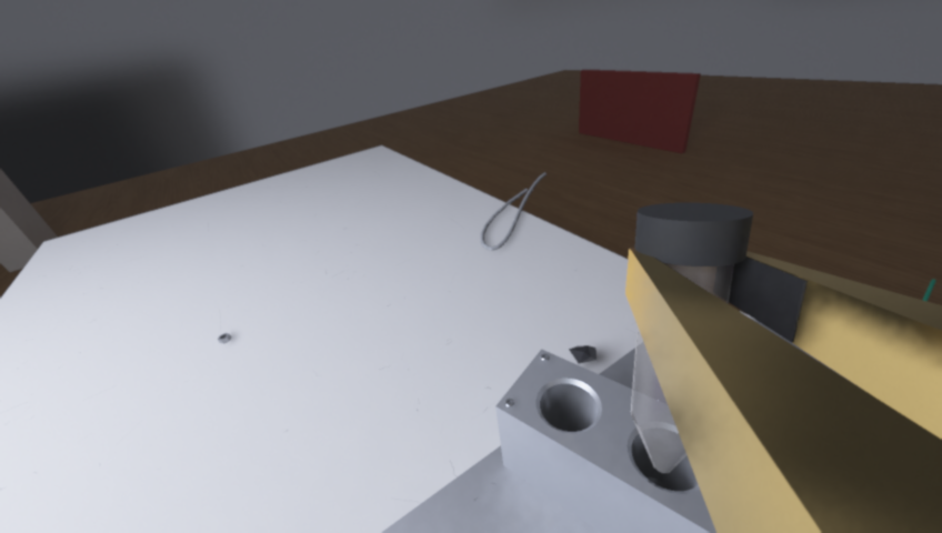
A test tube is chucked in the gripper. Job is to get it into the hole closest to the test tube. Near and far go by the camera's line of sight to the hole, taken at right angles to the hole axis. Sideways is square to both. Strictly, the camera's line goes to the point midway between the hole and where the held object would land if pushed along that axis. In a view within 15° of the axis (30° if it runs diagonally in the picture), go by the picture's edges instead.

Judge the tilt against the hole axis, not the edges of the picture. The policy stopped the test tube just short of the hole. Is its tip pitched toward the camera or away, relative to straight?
Its tip is pitched toward the camera.

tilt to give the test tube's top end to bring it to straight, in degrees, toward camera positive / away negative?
+14°

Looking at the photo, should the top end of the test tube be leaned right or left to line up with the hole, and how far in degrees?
Right, 7°

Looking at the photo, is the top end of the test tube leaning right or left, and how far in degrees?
Left, 7°

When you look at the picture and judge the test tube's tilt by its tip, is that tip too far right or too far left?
The tip is too far right.

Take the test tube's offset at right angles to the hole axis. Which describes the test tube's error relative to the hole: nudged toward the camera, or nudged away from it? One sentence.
It's nudged toward the camera.
